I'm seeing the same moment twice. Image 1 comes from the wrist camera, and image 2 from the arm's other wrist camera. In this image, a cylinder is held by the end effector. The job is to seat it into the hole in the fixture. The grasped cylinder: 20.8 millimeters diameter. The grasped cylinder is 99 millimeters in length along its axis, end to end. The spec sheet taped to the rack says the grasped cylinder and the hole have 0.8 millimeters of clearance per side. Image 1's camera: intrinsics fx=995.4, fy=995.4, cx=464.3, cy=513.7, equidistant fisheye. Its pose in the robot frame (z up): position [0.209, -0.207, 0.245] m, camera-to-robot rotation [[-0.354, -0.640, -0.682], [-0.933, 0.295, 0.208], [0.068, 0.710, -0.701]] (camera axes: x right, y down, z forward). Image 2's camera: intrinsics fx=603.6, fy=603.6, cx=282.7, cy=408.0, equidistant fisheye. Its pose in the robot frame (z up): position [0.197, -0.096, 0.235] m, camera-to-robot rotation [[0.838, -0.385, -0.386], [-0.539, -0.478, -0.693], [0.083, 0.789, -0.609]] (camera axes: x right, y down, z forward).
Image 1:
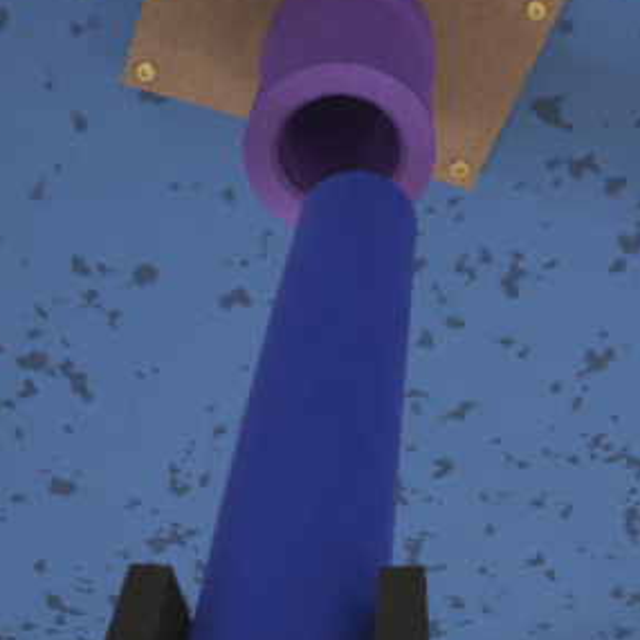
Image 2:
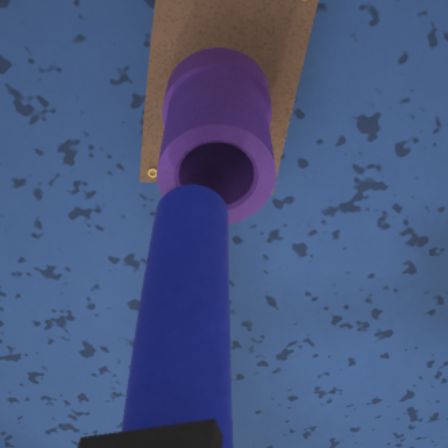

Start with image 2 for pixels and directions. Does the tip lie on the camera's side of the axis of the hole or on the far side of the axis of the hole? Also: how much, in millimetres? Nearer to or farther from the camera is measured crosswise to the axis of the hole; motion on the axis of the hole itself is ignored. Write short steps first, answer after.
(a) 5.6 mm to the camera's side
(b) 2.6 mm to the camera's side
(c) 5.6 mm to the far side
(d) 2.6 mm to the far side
Image 2: tip at (191, 216), hole at (216, 177)
Image 1: tip at (358, 224), hole at (338, 153)
Let g be the gap along the axis, d the offset away from image 2's camera, and s the offset to the right in image 2
s ≈ -6.7 mm
In image 2 it looks 11.2 mm out along the axis: 0.5 g + 0.86 d + 0.03 s = 11.2
In image 1 it looks 4.4 mm across the axis (right is positive): 0.99 d + 0.17 s = 4.4
Solving: g = 13.2 mm, d = 5.6 mm
Answer: c
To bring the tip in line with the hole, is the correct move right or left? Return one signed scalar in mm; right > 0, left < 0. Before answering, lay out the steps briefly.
Tip at (191, 216), hole at (216, 177)
Gap along the axis ≈ 13.0 mm
Pushed straight in, it lands at (193, 192)
Its miss has a component of 22.5 px left
Scale that way ≈ 3.36 px/mm
Offset = 22.5 / 3.36 = 6.7 mm
Answer: +6.7
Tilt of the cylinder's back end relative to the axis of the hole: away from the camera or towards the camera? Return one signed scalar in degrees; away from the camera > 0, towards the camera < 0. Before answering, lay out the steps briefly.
Tip at (191, 216)
50 mm back along its center line: (182, 331)
If it were straight, that would be at (186, 342)
The difference has a component of 10.8 px towards the camera
At about 3.17 px/mm, that's 10.8 / 3.17 = 3.4 mm
Its back end leans asin(3.4 / 50) = 4° that way, so its tip points away from the camera
Answer: -4
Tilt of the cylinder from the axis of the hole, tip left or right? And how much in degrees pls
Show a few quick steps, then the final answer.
Tip at (191, 216)
50 mm back along its center line: (182, 331)
If it were straight, that would be at (186, 342)
The difference has a component of 3.0 px left
At about 4.5 px/mm, that's 3.0 / 4.5 = 0.7 mm
Its back end leans asin(0.7 / 50) = 1° that way, so its tip points right
Answer: 1° right
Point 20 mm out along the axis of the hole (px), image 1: (334, 203)
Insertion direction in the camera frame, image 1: [-0.07, -0.71, 0.70]
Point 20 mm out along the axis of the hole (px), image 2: (216, 214)
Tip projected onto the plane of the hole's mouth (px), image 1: (359, 191)
